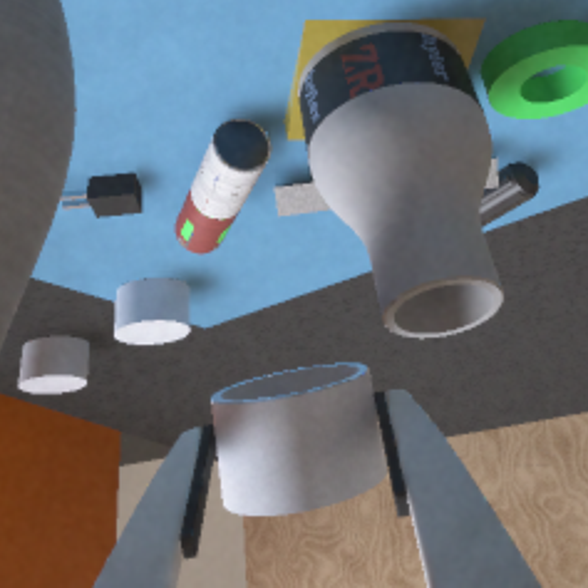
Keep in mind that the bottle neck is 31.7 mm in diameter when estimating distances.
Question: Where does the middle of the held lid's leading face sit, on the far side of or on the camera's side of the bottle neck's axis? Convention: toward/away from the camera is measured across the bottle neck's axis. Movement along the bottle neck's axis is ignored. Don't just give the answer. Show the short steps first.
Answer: Leading end at (290, 381), bottle neck at (443, 310)
Gap along the axis ≈ 14.0 mm
Pushed straight on, it lands at (283, 322)
Its miss has a component of 18.1 px towards the camera
Scale that way ≈ 1.82 px/mm
Offset = 18.1 / 1.82 = 9.9 mm
Final answer: Camera's side
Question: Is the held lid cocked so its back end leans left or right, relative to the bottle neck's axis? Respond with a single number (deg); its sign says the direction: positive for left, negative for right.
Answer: 1
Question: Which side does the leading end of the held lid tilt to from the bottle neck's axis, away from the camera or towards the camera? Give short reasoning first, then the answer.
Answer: If it were straight, the held lid would be seen about 69° from end-on
It's seen about 98° from end-on
Its back end leans 98 - 69 = 29° away from the camera, so its leading end points towards the camera
Final answer: Towards
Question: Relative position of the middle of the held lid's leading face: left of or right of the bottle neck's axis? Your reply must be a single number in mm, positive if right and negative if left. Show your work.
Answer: Leading end at (290, 381), bottle neck at (443, 310)
Gap along the axis ≈ 14.0 mm
Pushed straight on, it lands at (283, 322)
Its miss has a component of 159.4 px left
Scale that way ≈ 3.99 px/mm
Offset = 159.4 / 3.99 = 39.9 mm
Final answer: -39.9
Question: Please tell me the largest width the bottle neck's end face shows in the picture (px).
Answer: 119 px
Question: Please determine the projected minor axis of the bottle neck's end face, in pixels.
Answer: 53 px
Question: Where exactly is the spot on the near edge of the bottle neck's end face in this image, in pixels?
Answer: (442, 281)
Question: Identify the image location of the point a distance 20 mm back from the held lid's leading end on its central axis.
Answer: (305, 480)
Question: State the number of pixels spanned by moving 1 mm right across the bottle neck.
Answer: 3.9
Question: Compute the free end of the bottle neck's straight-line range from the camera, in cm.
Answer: 20.9 cm
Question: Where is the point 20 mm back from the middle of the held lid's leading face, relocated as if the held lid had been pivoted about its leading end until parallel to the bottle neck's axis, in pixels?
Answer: (301, 480)
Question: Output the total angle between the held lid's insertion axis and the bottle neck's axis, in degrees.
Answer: 29 degrees
